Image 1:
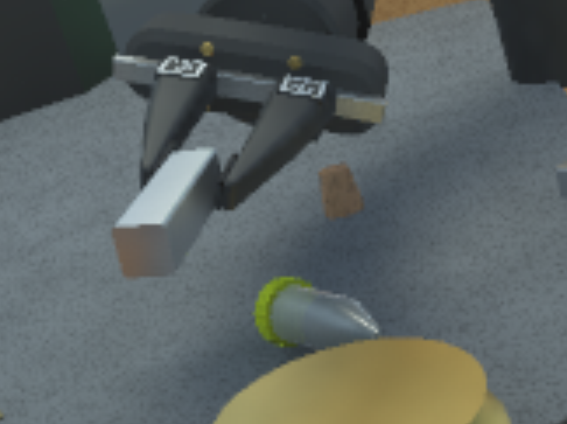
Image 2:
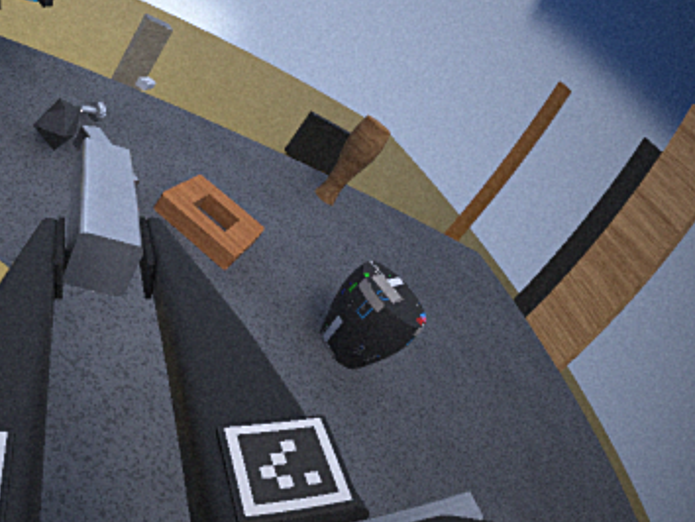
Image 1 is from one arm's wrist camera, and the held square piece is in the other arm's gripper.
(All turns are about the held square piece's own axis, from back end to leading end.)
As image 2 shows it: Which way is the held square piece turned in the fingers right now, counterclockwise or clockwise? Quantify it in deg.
17° clockwise
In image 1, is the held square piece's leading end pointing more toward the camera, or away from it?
toward
